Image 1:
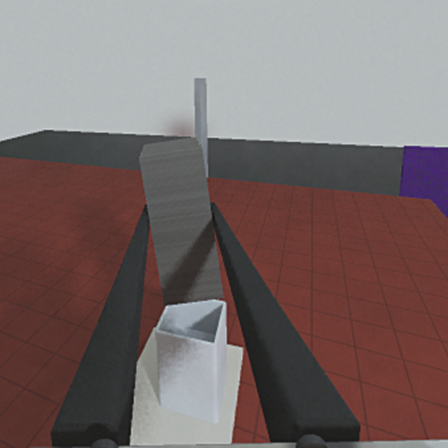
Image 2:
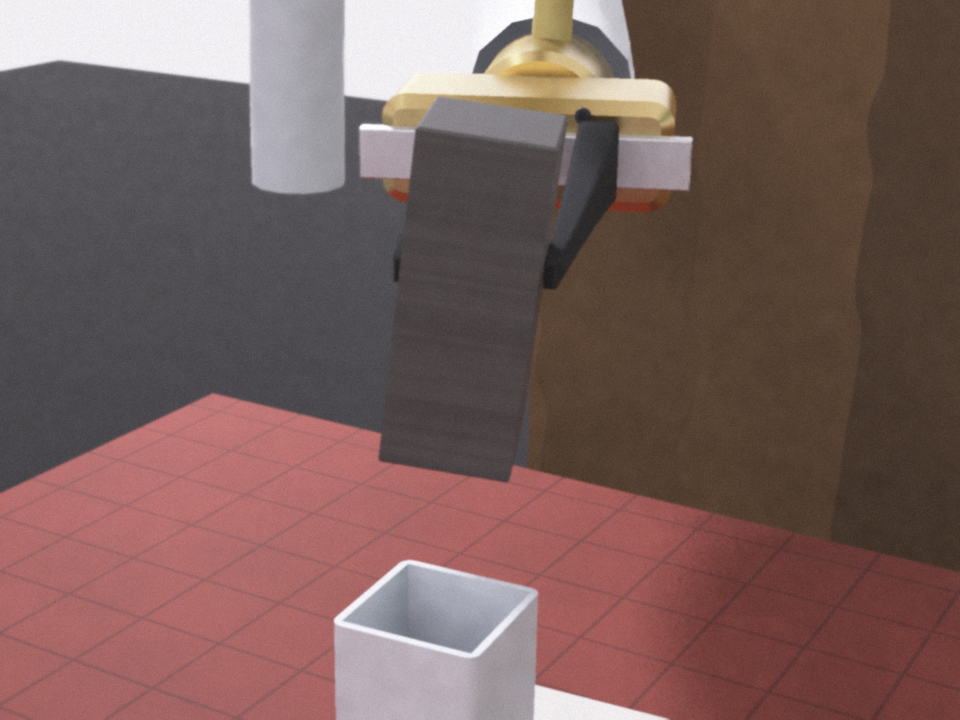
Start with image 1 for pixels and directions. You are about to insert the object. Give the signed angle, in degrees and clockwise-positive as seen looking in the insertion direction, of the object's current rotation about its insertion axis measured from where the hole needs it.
-19°
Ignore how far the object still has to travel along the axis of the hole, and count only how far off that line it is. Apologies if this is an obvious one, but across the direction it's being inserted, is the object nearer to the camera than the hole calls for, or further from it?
nearer
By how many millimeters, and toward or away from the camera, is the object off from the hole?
17.3 mm toward the camera.
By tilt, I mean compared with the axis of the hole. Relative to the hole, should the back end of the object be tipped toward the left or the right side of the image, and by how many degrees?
Toward the right side, 7 degrees
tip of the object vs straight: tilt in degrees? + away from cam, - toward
-2°
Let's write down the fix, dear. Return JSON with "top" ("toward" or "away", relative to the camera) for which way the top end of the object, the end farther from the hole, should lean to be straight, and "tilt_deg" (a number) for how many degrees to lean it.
{"top": "toward", "tilt_deg": 2}
